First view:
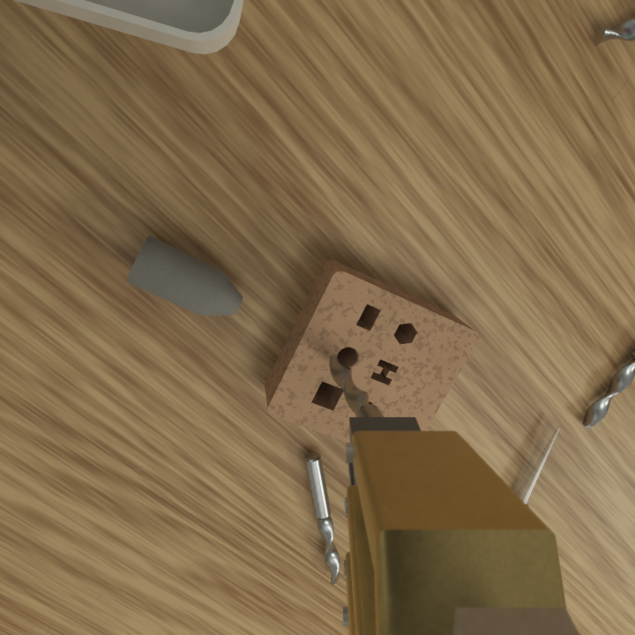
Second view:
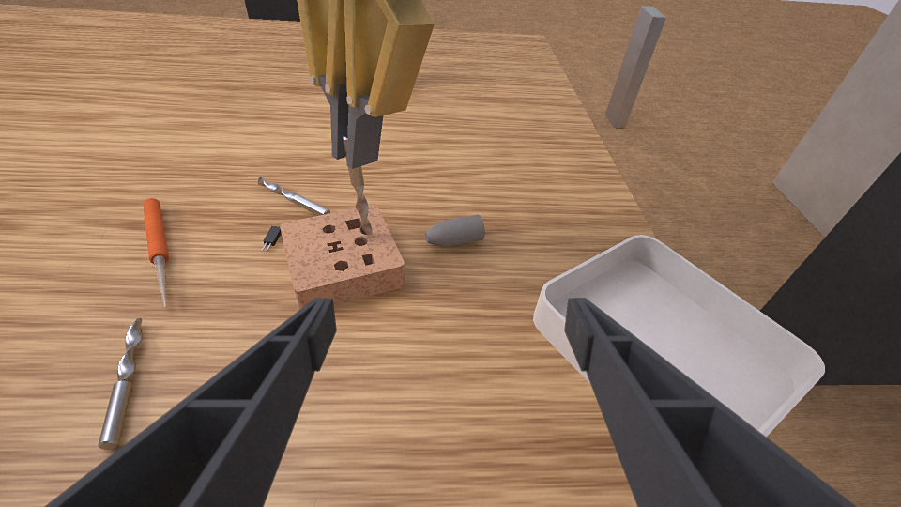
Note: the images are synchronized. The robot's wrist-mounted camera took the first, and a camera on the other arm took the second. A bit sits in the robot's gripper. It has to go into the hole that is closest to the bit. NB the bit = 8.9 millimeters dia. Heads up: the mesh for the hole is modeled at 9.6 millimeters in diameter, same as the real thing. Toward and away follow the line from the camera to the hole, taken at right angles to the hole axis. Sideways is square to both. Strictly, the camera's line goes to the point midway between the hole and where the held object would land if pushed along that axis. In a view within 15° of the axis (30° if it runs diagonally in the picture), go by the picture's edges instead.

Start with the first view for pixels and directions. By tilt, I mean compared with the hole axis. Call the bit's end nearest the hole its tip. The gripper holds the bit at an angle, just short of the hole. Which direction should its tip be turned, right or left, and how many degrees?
Right, 3 degrees
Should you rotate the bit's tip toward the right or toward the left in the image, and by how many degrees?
Toward the right, 3°
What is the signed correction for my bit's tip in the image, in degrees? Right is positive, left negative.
3°
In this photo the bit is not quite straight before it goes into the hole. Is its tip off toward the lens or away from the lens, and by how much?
Toward the lens, 3°
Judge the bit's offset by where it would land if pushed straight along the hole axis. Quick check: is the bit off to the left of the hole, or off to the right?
It's off to the left.
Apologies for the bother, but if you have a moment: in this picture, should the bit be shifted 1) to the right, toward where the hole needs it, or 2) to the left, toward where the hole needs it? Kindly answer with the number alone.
1
